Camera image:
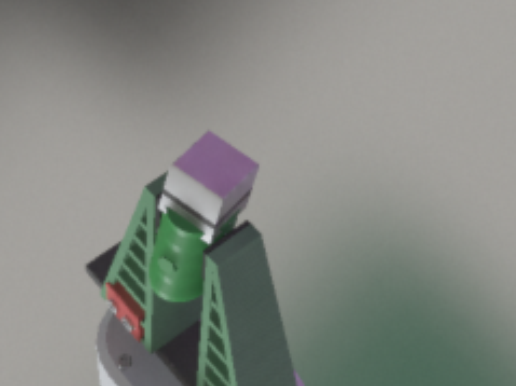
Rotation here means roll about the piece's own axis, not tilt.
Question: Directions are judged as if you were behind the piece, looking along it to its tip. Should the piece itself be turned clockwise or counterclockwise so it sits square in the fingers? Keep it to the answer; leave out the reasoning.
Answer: Counterclockwise
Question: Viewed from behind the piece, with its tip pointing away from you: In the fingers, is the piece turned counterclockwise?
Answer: No
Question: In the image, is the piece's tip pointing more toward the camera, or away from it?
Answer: Toward
